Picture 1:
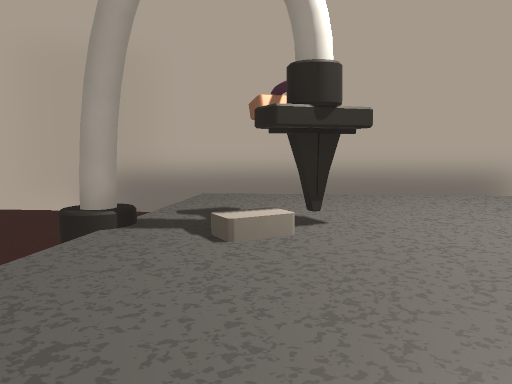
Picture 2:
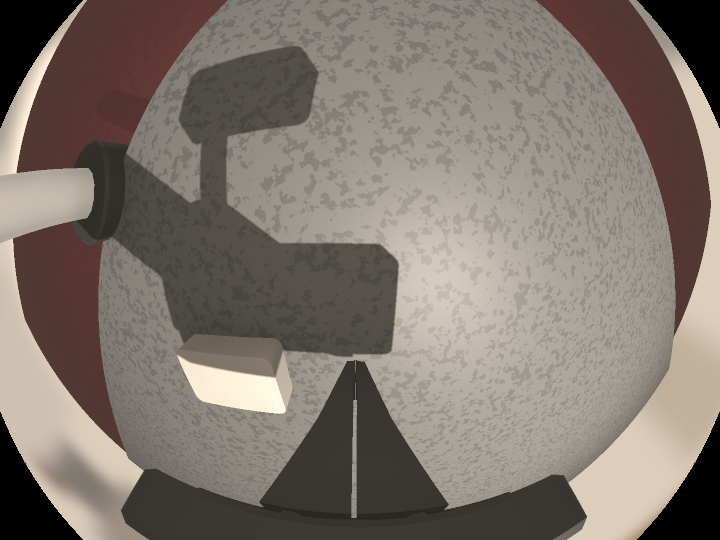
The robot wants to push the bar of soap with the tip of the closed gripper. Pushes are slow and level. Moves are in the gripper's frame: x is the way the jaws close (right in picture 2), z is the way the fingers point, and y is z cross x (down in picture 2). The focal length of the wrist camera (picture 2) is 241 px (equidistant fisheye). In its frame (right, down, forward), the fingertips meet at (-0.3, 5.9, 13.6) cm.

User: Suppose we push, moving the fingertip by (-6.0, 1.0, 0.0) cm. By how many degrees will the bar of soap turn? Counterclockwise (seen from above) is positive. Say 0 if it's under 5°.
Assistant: 0

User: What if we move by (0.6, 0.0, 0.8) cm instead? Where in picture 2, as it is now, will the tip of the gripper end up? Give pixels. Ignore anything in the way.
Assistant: (365, 361)

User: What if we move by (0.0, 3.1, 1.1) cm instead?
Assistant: (355, 392)

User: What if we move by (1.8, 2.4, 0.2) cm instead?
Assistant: (382, 393)

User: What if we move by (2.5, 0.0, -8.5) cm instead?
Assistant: (425, 503)
